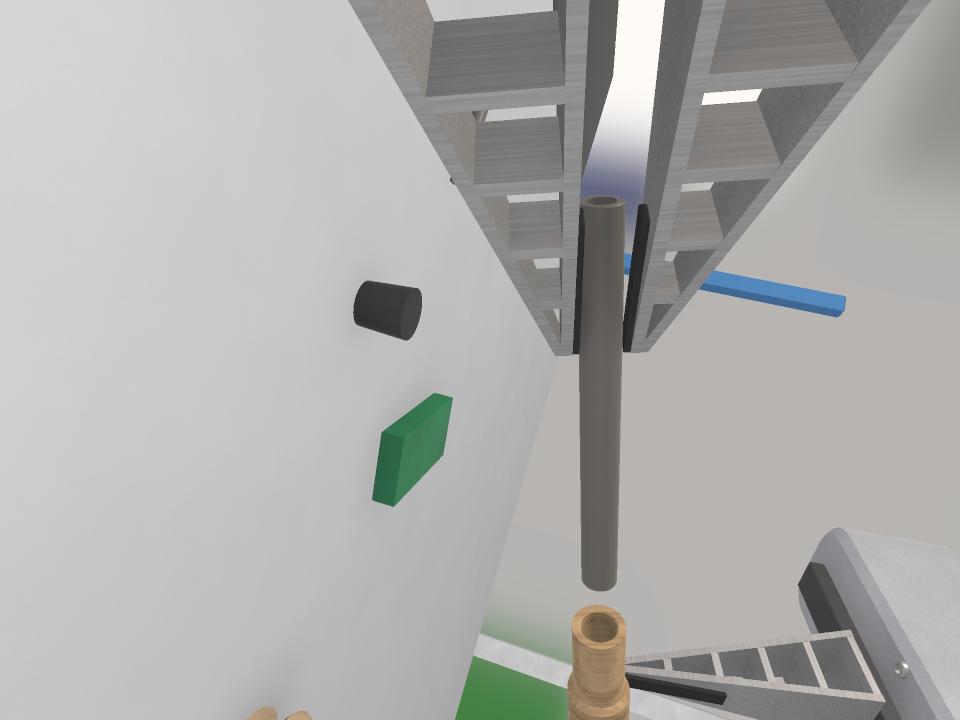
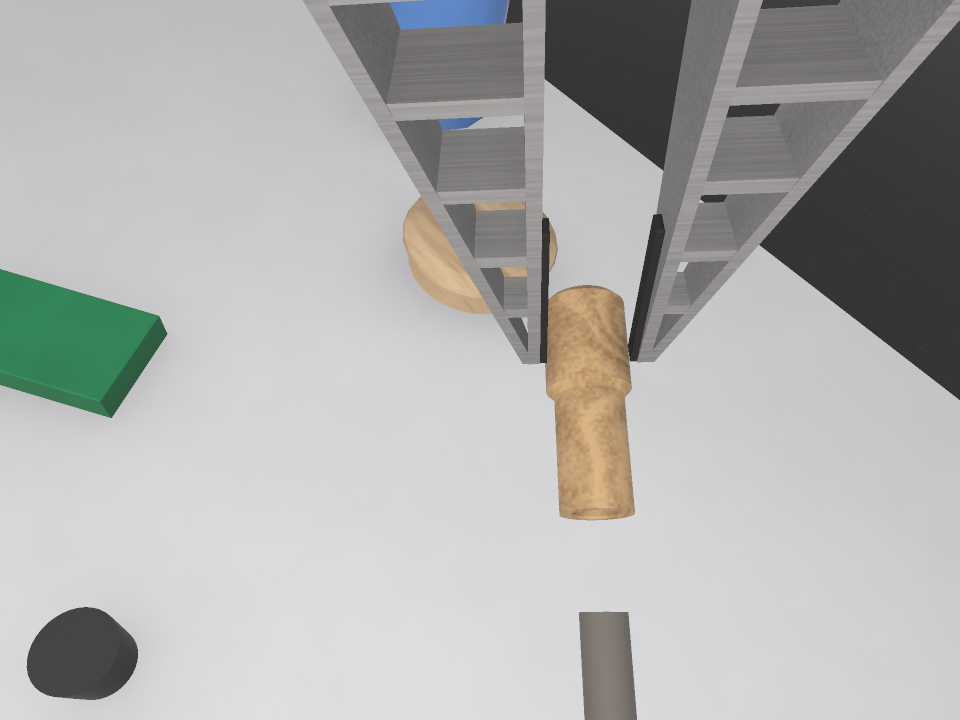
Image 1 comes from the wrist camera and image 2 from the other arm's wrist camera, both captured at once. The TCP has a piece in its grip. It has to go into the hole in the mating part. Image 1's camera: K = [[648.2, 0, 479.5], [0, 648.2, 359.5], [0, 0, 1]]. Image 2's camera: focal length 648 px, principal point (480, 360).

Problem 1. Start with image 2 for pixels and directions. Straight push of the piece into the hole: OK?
Yes. It's lined up and straight, so guide it straight in.
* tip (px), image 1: (599, 577)
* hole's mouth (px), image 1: (598, 626)
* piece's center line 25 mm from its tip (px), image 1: (599, 495)
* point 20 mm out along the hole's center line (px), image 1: (599, 567)
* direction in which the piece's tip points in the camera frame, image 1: [0.08, 0.89, 0.46]
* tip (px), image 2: (603, 612)
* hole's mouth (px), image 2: (596, 514)
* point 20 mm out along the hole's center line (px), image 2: (604, 633)
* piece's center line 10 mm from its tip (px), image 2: (607, 676)
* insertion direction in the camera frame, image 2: [0.00, -0.92, 0.38]
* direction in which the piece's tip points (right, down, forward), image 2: [0.00, -0.92, 0.38]
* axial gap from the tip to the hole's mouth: 1.66 cm
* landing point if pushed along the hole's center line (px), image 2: (596, 514)
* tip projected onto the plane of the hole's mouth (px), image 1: (598, 626)
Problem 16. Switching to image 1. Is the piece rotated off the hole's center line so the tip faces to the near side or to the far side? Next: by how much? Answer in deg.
0°
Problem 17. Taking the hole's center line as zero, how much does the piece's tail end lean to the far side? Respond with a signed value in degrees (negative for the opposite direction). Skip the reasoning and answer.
0
